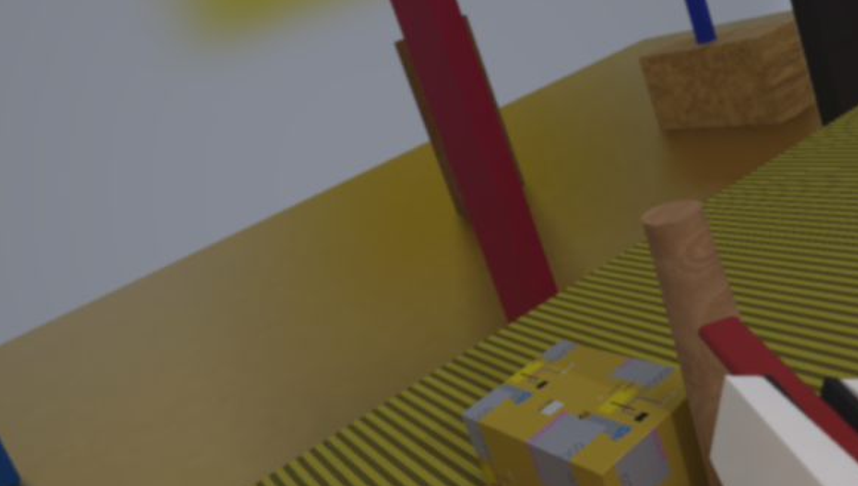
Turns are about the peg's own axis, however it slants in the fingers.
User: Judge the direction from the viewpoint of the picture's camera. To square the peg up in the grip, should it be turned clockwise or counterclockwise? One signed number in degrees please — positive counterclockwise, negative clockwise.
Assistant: -22.5
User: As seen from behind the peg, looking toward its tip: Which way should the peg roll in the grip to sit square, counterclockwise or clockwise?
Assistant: Clockwise
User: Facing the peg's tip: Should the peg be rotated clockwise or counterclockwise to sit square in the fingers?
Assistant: Counterclockwise
